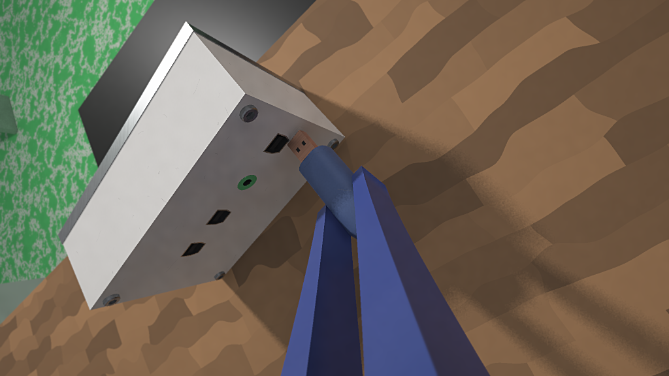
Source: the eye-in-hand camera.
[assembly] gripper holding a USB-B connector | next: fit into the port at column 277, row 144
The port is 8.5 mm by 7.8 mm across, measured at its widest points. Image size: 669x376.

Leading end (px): (298, 138)
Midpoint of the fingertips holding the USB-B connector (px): (350, 197)
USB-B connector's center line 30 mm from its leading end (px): (342, 192)
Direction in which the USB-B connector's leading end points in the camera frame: [-0.59, -0.71, 0.38]
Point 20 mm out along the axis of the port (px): (307, 180)
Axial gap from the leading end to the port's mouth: 1 mm
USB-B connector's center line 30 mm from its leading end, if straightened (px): (344, 192)
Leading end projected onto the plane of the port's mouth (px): (296, 136)
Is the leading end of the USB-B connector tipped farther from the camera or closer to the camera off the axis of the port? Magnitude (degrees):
Farther, 1°
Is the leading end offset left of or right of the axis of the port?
Right
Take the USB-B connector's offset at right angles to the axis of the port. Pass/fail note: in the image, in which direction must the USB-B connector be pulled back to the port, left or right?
Left
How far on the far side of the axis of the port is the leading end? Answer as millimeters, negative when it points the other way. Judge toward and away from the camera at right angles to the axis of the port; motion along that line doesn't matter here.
5
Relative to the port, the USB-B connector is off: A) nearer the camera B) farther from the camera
B
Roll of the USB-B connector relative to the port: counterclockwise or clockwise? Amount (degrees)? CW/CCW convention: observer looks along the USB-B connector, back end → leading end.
0°
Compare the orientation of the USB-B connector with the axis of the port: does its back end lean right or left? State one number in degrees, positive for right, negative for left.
-1
